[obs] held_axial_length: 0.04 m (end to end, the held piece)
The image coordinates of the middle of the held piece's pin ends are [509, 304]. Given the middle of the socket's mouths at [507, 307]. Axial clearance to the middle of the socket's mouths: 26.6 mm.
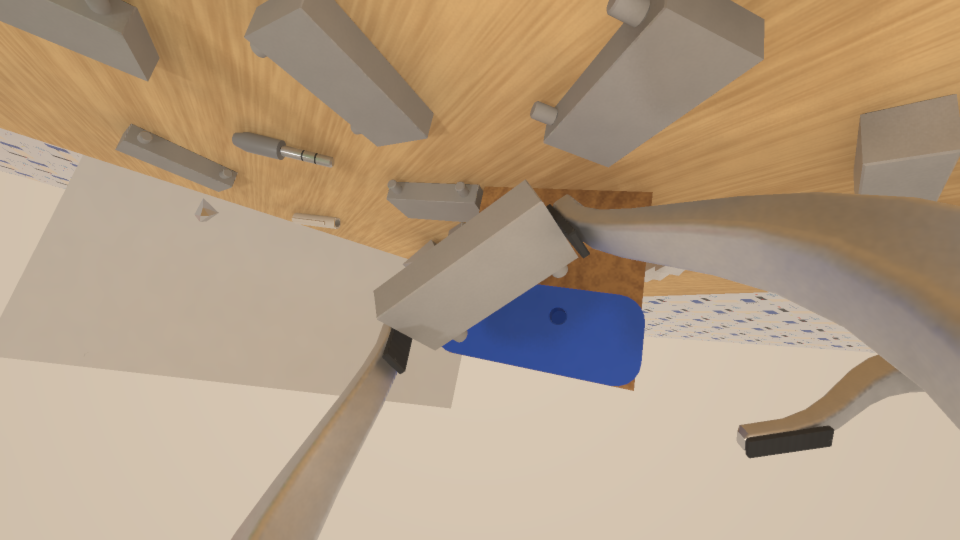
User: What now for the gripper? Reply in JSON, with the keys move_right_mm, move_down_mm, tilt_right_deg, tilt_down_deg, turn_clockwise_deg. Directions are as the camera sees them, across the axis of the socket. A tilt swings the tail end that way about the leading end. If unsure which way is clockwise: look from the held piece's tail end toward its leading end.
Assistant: {"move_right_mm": -6.9, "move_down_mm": -4.0, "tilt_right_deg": 15, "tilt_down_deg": 15, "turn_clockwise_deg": 39}
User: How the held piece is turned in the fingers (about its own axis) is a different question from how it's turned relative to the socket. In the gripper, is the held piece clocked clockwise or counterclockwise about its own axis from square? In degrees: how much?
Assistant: 0 degrees
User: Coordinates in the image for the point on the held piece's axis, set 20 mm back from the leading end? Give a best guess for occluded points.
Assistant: [482, 280]
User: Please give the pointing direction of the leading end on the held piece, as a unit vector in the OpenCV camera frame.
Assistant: [0.52, 0.48, 0.70]
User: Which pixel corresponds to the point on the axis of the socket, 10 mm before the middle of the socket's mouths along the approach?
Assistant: [502, 303]
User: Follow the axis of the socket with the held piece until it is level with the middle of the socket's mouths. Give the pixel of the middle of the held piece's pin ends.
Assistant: [522, 315]
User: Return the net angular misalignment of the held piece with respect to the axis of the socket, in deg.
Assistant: 21
